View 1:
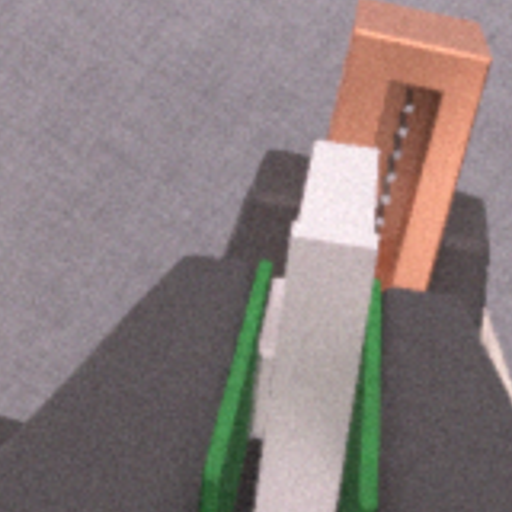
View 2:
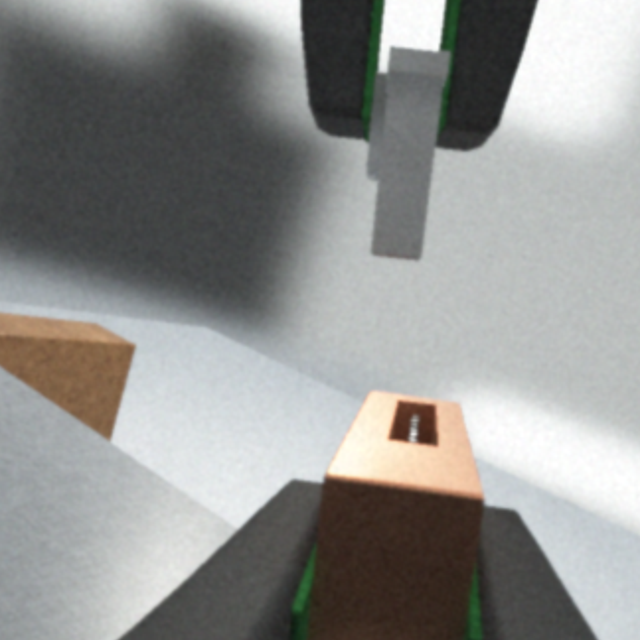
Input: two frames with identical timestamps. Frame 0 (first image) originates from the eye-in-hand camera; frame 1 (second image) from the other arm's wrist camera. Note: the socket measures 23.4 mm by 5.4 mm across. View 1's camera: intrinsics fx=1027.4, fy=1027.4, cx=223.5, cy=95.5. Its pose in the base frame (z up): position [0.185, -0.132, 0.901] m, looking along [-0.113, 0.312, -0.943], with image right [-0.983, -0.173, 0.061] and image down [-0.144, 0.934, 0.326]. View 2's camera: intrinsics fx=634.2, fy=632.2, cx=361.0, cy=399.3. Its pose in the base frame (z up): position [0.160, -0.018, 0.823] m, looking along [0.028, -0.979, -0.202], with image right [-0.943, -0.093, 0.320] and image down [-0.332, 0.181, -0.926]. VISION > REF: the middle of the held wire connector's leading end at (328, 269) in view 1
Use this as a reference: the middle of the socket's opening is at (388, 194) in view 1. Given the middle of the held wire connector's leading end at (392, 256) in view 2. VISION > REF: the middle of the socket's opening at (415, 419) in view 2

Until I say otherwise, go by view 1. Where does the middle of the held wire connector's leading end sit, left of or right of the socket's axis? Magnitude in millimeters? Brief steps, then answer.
Leading end at (328, 269), socket at (388, 194)
Gap along the axis ≈ 18.8 mm
Pushed straight in, it lands at (339, 186)
Its miss has a component of 49.6 px left
Scale that way ≈ 10.04 px/mm
Offset = 49.6 / 10.04 = 4.9 mm
Answer: Left, 4.9 mm

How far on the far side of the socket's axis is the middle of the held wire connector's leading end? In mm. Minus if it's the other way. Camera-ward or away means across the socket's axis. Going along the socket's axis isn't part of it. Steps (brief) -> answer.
View 1: leading end at (328, 269), socket at (388, 194)
View 2: leading end at (392, 256), socket at (415, 419)
Let g be the gap along the axis, d the offset away from view 1's camera, and s the offset to the right in view 1
s ≈ -4.9 mm
In view 1 it looks 6.4 mm out along the axis: 0.38 g + 0.92 d + 0.06 s = 6.4
In view 2 it looks 18.3 mm out along the axis: 0.98 g - 0.21 d + 0.04 s = 18.3
Solving: g = 18.8 mm, d = -0.5 mm
Answer: -0.5

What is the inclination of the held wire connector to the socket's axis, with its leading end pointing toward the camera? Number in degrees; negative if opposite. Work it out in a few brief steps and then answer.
If it were straight, the held wire connector would be seen about 26° from end-on
It's seen about 29° from end-on
Its back end leans 29 - 26 = 3° away from the camera, so its leading end points toward the camera
Answer: 3

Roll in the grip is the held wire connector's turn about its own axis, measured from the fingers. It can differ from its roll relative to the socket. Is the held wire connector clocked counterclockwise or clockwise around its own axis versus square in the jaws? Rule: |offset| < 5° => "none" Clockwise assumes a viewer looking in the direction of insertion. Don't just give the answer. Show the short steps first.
Across its leading end, its midline runs from (299, 265) to (358, 274)
Square in the fingers, that would run from (299, 265) to (358, 274)
So it's rolled about 0°
Answer: none

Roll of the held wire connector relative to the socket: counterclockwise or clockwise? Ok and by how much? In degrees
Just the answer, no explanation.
Counterclockwise, 5°

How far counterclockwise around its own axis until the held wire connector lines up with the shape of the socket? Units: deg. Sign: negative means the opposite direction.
-5
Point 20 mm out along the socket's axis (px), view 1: (388, 286)
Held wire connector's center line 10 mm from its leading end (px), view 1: (319, 335)
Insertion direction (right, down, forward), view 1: [0.15, -0.29, 0.95]
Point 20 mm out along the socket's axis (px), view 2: (437, 251)
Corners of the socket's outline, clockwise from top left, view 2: (397, 399), (436, 404), (438, 447), (386, 440)
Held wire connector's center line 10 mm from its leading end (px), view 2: (403, 165)
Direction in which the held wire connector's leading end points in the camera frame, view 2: [-0.10, 0.97, 0.23]
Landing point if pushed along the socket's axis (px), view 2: (374, 415)

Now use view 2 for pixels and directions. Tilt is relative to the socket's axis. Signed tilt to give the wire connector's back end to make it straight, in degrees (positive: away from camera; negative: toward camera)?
+3°

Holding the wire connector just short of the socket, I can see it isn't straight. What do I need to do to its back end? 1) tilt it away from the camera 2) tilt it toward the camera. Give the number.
1
